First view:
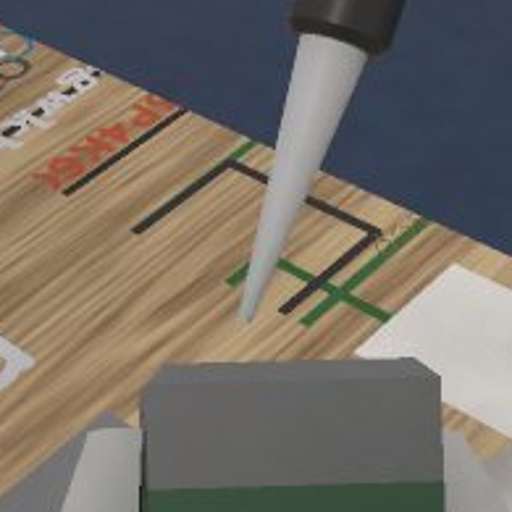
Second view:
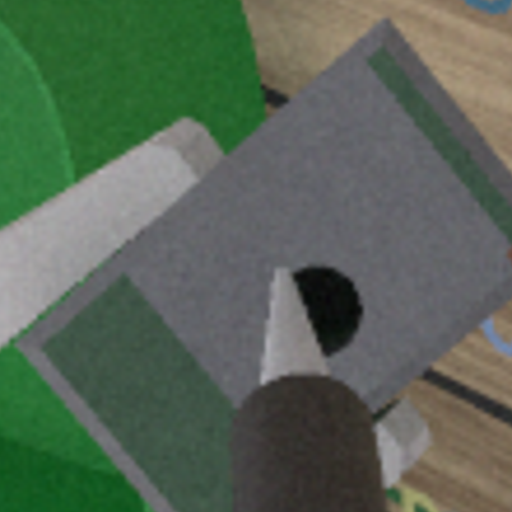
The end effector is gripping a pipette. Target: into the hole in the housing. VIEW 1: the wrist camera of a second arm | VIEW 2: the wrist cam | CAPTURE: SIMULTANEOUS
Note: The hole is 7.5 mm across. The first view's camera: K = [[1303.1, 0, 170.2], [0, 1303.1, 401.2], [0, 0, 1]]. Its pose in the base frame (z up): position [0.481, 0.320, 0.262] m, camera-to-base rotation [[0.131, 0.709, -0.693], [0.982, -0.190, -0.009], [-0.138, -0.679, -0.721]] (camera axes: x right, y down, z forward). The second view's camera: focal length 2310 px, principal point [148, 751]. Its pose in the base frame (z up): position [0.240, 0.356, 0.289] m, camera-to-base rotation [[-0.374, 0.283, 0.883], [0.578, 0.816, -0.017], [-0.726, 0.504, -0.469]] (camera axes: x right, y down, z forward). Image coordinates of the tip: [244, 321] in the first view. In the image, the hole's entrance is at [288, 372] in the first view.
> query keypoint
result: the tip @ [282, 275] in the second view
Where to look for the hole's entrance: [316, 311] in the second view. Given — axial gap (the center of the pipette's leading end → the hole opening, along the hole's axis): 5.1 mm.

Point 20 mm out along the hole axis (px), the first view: [282, 167]
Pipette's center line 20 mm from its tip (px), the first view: [309, 121]
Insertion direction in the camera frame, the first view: [0.03, 1.00, -0.03]
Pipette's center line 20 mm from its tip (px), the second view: [296, 386]
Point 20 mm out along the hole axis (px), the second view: [305, 332]
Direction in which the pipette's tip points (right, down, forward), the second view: [0.00, -0.57, 0.82]
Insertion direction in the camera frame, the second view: [0.11, -0.26, 0.96]
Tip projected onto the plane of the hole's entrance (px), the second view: [286, 271]
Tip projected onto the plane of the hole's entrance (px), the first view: [245, 373]
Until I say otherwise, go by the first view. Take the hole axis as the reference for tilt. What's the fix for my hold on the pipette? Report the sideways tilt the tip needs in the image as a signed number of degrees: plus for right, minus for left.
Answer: 20°
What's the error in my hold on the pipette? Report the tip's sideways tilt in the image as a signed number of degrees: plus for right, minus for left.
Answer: -20°
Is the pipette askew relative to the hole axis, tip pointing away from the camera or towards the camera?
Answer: Away
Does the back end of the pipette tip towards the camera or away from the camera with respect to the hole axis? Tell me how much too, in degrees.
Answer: 6° towards
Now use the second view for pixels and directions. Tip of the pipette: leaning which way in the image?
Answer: Left
